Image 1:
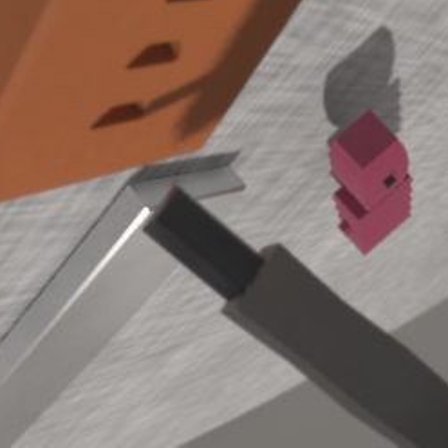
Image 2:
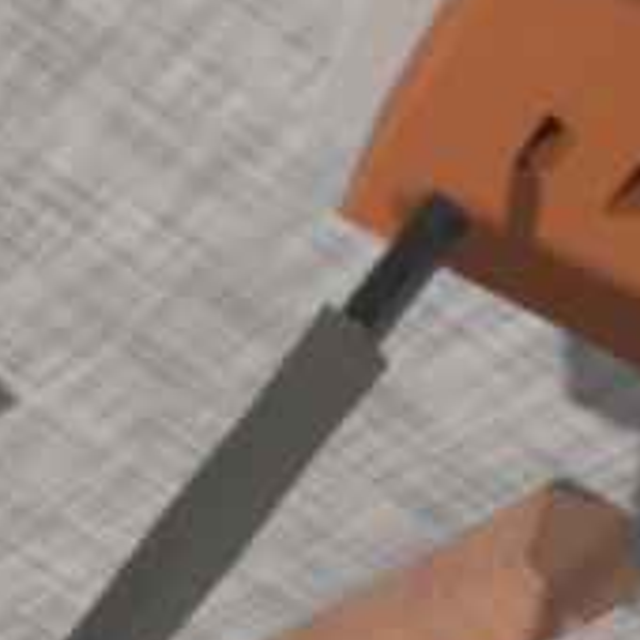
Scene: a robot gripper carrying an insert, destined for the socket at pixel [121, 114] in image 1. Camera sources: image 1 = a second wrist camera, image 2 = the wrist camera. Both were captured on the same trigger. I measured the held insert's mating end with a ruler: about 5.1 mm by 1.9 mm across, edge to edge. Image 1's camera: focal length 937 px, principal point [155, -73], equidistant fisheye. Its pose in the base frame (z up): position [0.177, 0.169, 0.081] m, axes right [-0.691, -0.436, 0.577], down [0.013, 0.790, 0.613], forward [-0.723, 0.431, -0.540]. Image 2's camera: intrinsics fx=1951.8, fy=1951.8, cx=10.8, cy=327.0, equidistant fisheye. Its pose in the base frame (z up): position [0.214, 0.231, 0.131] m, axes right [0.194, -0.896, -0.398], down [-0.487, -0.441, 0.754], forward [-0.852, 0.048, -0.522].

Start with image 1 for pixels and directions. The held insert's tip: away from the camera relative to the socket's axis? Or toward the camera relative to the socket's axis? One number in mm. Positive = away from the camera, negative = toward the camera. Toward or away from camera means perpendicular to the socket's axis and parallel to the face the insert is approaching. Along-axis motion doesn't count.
3.7
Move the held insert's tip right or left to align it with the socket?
Right
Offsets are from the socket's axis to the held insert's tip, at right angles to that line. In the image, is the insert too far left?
Yes
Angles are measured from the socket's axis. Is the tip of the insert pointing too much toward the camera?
Yes
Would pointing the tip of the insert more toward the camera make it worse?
Yes
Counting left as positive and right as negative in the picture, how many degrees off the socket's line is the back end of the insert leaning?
-10.5°
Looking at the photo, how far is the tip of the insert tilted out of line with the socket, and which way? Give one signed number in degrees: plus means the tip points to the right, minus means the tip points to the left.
-10.5°
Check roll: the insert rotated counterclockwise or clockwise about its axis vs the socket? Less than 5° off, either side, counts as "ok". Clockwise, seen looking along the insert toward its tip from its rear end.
Counterclockwise
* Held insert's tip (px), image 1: [162, 204]
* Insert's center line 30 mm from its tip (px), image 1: [420, 412]
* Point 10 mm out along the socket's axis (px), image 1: [198, 209]
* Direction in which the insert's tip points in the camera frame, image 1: [-0.74, -0.67, 0.00]
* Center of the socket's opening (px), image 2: [547, 146]
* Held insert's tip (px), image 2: [454, 209]
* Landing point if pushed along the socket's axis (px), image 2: [482, 132]
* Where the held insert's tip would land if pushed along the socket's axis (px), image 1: [115, 143]
